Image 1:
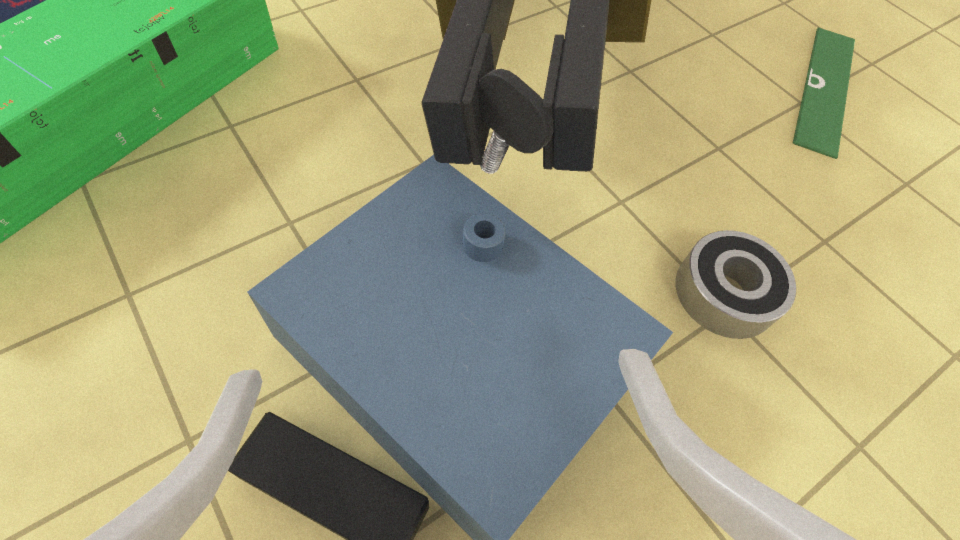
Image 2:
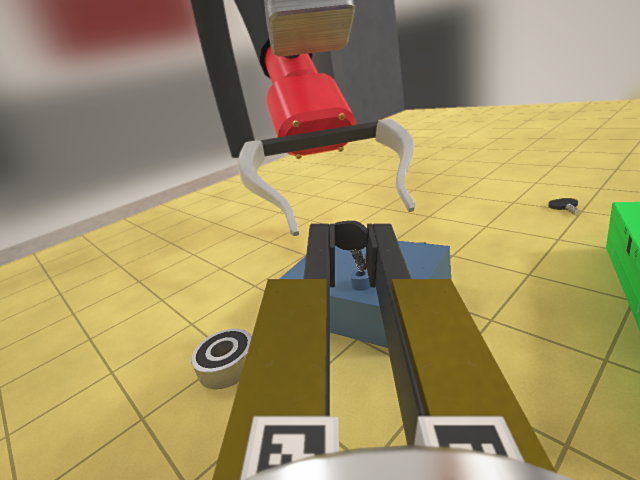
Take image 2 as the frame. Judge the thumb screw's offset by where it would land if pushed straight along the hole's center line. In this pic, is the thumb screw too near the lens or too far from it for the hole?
Too near
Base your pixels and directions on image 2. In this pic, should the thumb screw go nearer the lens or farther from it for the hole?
Farther
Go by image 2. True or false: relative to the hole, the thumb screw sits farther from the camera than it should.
False
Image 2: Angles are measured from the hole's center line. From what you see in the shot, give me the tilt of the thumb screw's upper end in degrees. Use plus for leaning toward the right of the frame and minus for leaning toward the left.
-12°
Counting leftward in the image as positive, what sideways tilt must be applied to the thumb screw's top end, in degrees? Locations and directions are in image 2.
-12°
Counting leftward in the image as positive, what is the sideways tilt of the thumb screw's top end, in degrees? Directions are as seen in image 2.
12°
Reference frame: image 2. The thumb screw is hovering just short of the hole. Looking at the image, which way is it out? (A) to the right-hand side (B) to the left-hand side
A
